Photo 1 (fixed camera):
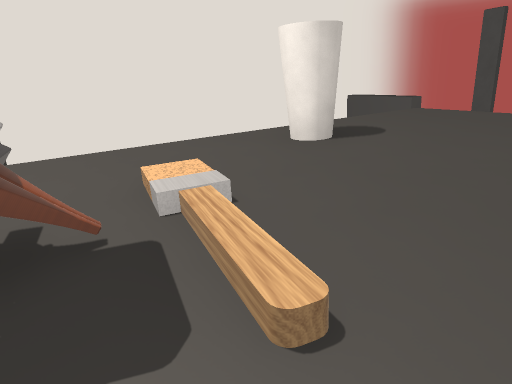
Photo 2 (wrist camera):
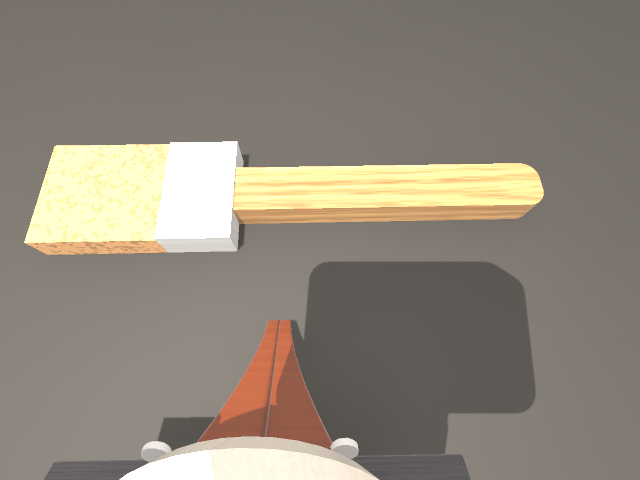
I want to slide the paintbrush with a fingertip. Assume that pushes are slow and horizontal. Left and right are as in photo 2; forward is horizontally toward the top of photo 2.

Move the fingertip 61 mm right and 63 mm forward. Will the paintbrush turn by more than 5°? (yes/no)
yes

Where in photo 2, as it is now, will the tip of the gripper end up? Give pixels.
(437, 166)
